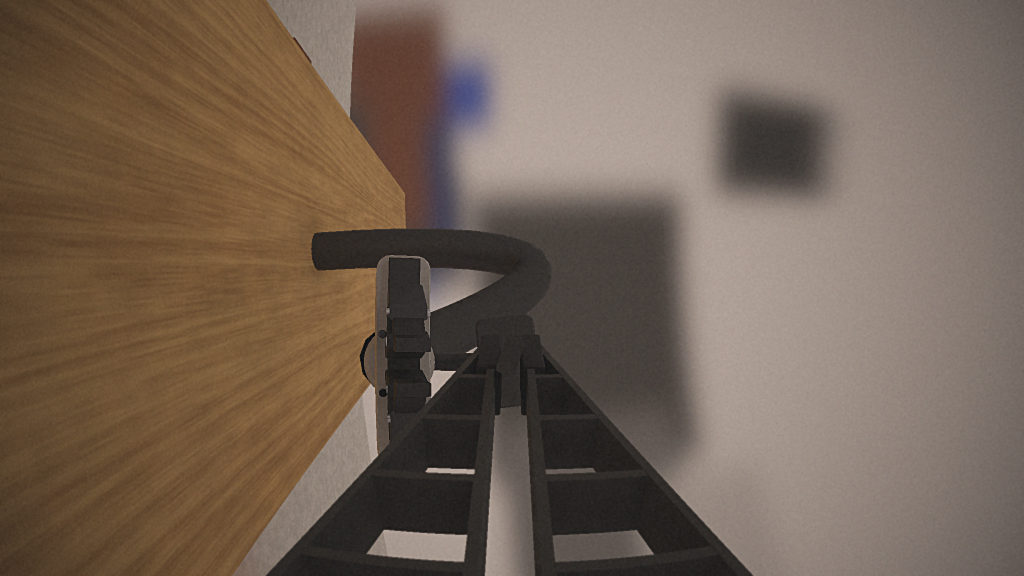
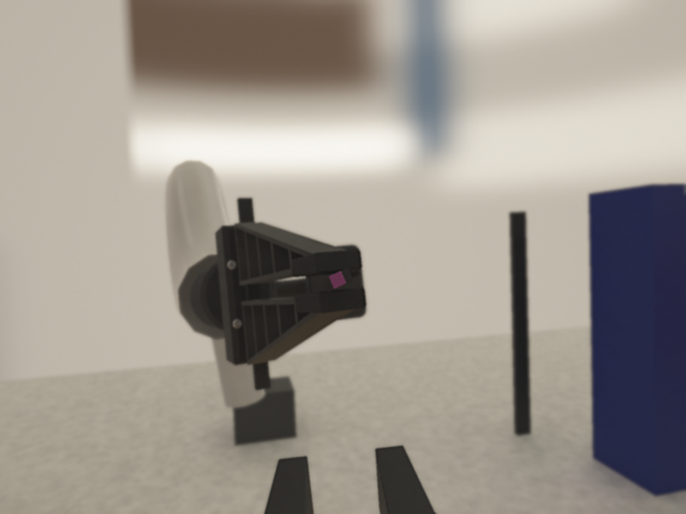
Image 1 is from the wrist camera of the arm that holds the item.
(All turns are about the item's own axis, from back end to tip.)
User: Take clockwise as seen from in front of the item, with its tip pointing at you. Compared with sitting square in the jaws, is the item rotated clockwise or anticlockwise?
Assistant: Anticlockwise
